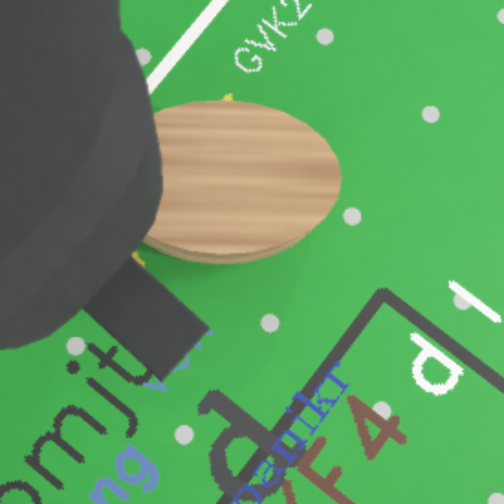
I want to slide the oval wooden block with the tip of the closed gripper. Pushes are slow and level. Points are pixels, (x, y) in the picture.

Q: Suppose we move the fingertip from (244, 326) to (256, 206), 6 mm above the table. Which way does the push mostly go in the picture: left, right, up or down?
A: up

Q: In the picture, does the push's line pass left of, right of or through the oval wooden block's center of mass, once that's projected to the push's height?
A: Right of it

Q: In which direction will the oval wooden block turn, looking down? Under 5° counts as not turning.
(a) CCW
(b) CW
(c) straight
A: a
